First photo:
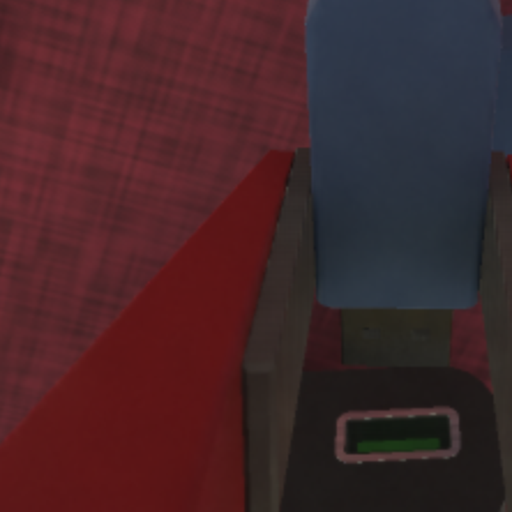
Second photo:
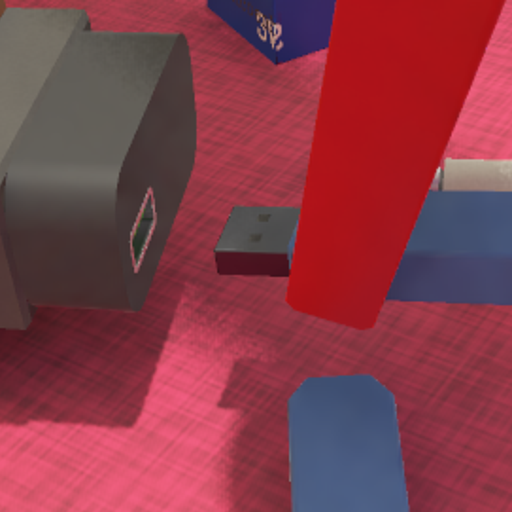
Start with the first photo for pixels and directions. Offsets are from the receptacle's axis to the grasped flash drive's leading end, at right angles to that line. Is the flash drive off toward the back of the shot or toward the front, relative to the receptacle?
Toward the back
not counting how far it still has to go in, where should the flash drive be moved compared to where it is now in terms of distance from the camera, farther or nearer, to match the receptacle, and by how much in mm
nearer, 0.7 mm
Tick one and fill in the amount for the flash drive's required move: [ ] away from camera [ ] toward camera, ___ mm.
Toward camera, 0.7 mm
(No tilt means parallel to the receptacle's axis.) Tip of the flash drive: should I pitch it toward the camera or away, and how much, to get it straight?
Toward, 4.4°
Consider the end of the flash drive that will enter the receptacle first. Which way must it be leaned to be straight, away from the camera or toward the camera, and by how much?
Toward the camera, 4.4°
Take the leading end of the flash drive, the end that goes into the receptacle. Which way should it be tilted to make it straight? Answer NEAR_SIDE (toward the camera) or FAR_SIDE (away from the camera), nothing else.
NEAR_SIDE
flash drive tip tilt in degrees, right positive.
-3.4
